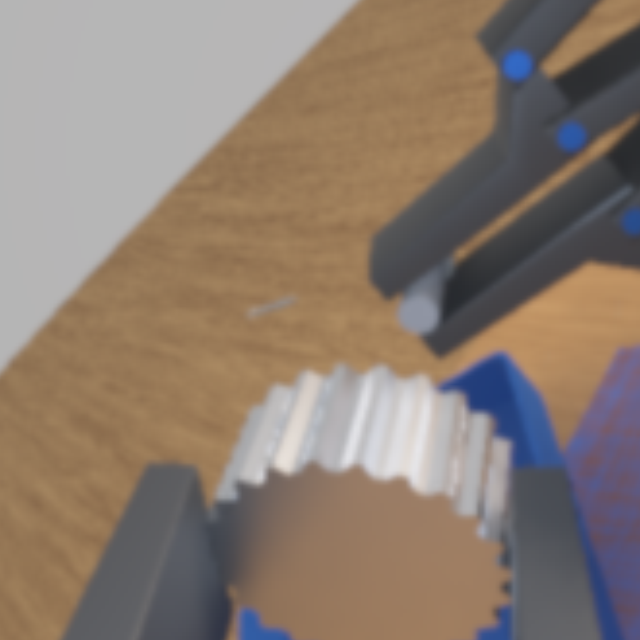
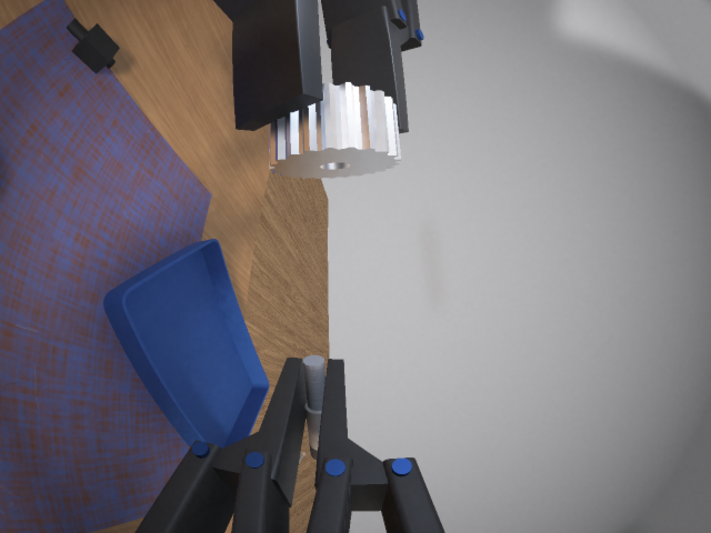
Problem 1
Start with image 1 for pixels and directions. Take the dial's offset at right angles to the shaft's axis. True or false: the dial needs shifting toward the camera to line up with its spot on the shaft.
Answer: False

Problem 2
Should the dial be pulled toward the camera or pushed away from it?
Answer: pushed

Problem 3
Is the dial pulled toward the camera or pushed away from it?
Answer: pulled

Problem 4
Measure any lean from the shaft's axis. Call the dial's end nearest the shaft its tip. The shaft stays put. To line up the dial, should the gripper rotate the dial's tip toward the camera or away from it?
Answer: Rotate the tip 6° away from the camera.

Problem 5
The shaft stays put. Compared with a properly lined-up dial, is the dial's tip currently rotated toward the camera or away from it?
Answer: The tip is rotated 6° toward the camera.

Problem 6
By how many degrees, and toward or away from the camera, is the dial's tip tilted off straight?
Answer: 6 degrees, toward the camera.
